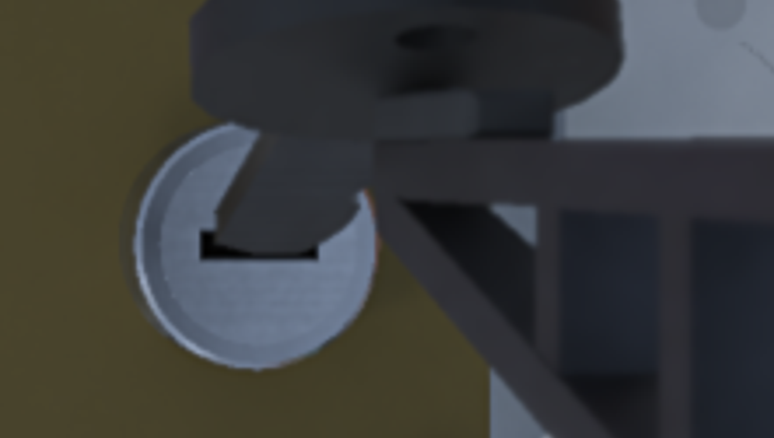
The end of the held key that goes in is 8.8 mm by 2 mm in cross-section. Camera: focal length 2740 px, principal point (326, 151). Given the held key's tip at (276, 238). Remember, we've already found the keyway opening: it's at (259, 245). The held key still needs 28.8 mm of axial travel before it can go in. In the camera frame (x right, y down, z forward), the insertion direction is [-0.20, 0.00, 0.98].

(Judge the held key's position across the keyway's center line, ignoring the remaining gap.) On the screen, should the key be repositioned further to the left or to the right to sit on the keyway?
It should be repositioned further to the right.

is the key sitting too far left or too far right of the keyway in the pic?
too far left

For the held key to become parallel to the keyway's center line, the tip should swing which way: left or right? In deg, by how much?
0 degrees

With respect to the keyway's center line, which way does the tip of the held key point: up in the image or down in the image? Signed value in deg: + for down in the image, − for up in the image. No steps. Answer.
16

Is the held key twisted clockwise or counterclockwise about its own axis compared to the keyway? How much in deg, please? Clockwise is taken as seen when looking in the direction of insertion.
0 degrees

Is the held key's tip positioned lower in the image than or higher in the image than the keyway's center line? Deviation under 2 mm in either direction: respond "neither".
neither

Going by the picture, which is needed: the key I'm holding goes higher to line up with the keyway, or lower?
lower
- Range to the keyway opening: 20.3 cm
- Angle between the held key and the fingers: 17 degrees
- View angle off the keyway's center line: 10 degrees
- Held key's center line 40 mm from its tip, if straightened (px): (421, 263)
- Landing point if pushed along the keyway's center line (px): (206, 226)
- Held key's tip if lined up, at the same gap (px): (337, 260)
